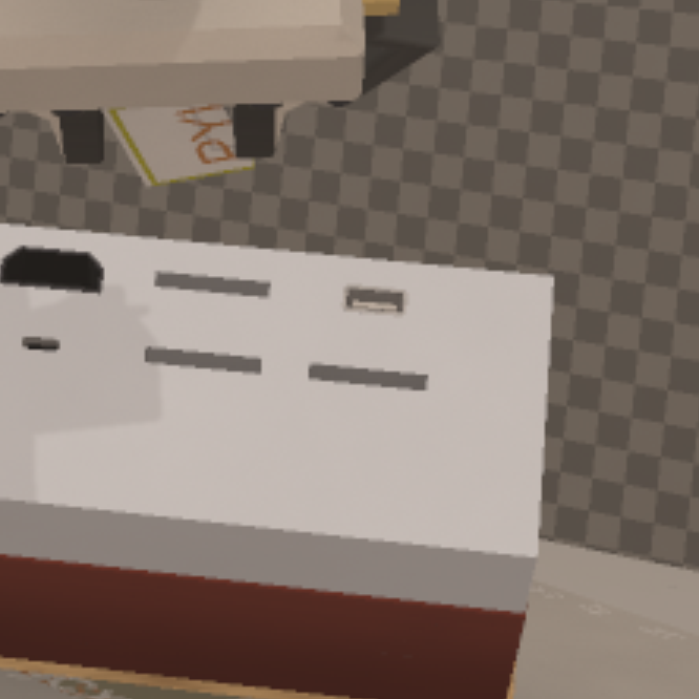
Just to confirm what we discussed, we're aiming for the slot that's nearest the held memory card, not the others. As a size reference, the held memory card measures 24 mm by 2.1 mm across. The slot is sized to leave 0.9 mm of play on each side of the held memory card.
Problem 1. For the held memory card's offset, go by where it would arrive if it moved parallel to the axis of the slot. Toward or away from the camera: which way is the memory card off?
Away from the camera

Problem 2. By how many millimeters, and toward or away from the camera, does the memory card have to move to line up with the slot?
4.8 mm toward the camera.

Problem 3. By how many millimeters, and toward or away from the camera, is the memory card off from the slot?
4.8 mm away from the camera.

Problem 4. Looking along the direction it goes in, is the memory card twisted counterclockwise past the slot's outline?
Yes.

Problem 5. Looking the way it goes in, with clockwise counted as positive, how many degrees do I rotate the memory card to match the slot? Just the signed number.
+7.9

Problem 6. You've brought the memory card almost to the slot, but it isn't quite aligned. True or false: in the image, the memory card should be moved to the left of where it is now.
False

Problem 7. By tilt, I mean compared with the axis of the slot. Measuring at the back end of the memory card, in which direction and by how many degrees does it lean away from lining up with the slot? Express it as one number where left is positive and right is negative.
+15.8°

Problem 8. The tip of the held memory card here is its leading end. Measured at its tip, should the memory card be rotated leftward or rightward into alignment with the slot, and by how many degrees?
Leftward, 15.8°

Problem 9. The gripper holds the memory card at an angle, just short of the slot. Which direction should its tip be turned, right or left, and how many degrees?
Left, 15.8 degrees
